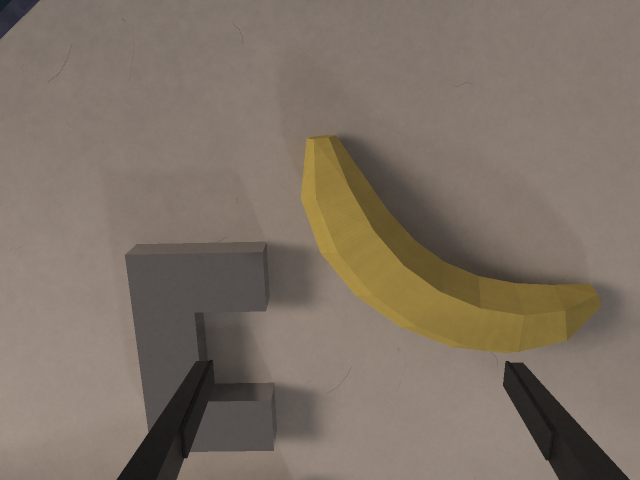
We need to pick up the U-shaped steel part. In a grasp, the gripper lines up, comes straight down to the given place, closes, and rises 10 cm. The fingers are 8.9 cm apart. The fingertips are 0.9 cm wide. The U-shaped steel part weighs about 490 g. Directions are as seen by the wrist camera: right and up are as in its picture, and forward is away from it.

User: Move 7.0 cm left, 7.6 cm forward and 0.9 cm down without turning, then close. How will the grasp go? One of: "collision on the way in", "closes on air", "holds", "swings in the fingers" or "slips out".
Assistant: holds

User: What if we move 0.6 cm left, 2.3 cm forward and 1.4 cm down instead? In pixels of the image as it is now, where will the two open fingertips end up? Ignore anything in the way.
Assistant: [209, 394] and [464, 396]

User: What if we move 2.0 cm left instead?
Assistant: [148, 371] and [437, 373]
